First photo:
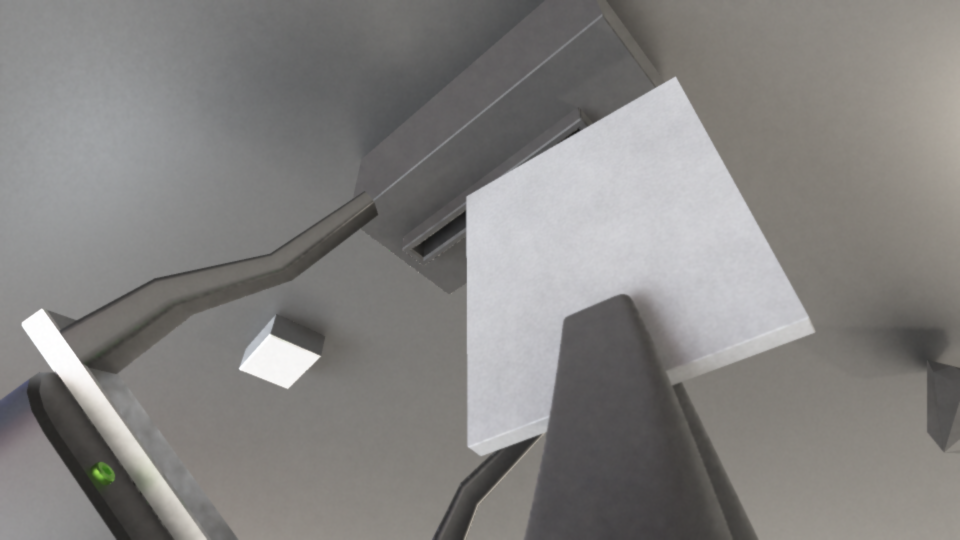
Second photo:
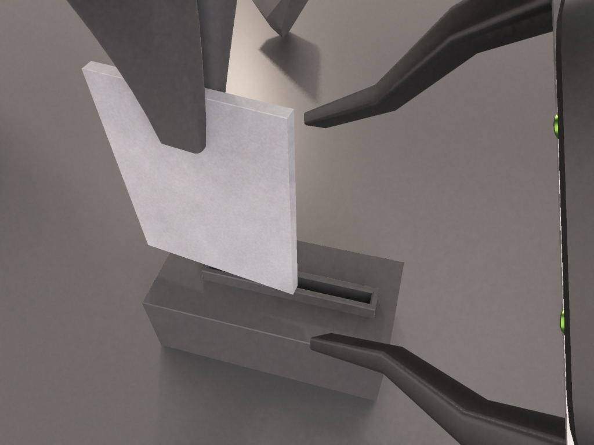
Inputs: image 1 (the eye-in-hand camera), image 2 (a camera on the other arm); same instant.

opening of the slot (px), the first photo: (494, 199)
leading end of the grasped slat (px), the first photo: (567, 146)
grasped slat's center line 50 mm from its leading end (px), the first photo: (597, 280)
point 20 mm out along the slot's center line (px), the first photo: (497, 246)
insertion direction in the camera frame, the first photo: [-0.02, -0.69, 0.72]
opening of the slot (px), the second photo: (288, 279)
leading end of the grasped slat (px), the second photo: (220, 264)
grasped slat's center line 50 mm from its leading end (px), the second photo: (199, 166)
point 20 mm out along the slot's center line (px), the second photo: (287, 245)
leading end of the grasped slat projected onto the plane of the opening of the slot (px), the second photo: (220, 268)
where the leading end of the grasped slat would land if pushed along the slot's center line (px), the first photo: (566, 142)
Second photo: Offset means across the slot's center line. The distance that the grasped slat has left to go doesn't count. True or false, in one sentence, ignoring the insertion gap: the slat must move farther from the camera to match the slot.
False, it must not move farther from the camera.
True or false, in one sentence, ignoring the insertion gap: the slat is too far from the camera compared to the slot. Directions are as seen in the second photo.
True, it is too far from the camera.
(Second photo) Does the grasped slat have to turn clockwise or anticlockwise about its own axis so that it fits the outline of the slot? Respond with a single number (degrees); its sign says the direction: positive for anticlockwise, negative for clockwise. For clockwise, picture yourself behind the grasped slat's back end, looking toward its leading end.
7
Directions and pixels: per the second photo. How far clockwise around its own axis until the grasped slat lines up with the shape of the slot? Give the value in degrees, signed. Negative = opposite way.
-7
